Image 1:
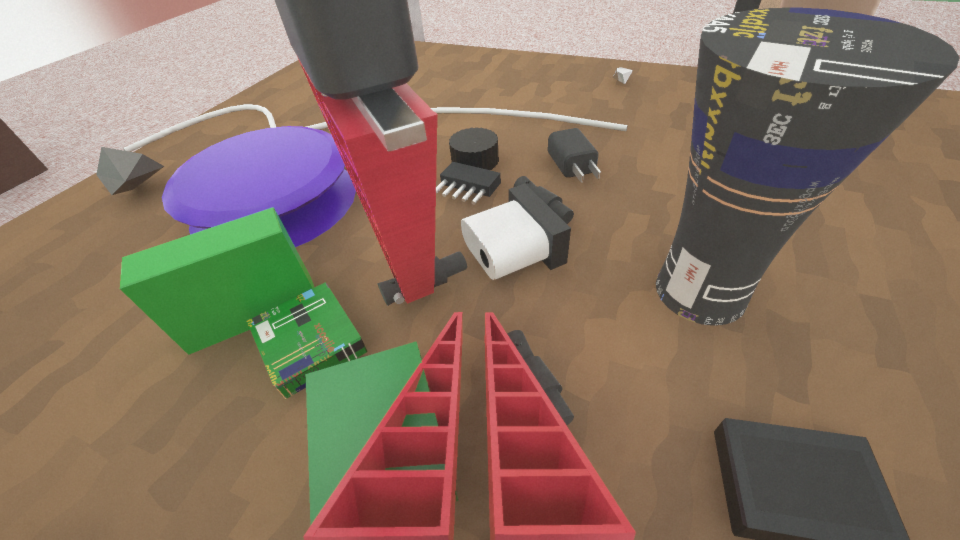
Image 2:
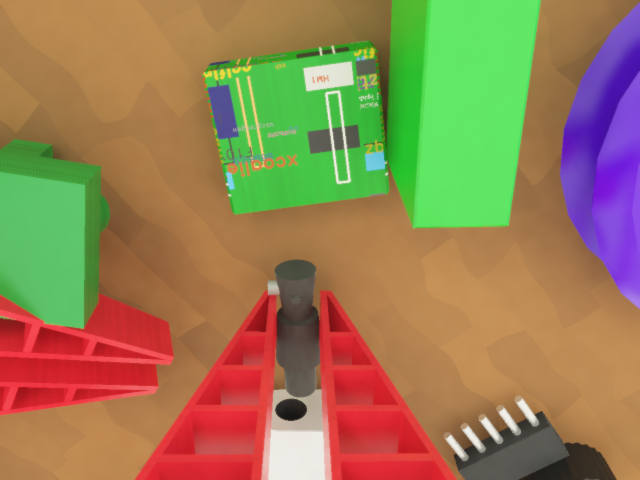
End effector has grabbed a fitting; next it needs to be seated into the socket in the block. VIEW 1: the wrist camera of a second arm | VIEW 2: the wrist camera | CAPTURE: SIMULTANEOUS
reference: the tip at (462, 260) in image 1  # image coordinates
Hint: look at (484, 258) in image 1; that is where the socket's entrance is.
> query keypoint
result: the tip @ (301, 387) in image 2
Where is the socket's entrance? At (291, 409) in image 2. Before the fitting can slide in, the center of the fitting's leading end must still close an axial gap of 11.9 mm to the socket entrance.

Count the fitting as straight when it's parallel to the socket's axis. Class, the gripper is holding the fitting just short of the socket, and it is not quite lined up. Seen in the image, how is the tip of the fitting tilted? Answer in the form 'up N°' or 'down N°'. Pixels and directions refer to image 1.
up 2°
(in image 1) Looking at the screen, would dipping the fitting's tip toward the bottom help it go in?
Yes
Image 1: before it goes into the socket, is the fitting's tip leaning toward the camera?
no
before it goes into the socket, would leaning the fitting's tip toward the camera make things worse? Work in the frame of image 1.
no
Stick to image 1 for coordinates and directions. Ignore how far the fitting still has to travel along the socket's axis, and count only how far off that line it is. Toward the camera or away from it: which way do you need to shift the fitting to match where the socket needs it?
Toward
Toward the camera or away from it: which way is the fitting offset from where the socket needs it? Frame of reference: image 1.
Away
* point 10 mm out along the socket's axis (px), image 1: (468, 264)
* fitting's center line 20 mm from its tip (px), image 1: (430, 273)
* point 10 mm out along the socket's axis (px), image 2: (291, 388)
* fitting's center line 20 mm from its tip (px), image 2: (298, 341)
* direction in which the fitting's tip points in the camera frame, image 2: [0.02, 0.89, 0.46]
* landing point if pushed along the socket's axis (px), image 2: (300, 412)
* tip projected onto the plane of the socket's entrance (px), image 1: (481, 252)
